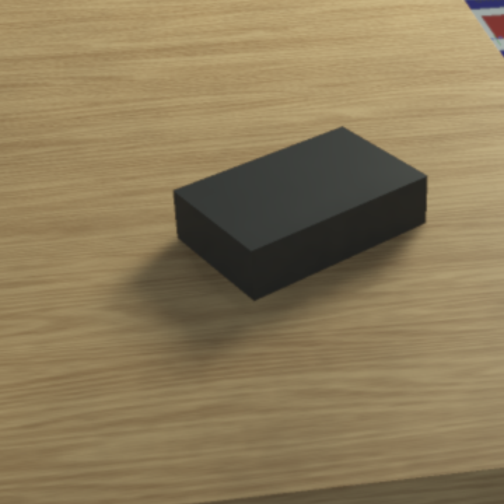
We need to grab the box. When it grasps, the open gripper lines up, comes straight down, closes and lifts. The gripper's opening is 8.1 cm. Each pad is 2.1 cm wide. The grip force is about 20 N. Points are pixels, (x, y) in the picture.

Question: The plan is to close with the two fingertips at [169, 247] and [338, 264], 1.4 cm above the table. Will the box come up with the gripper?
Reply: No
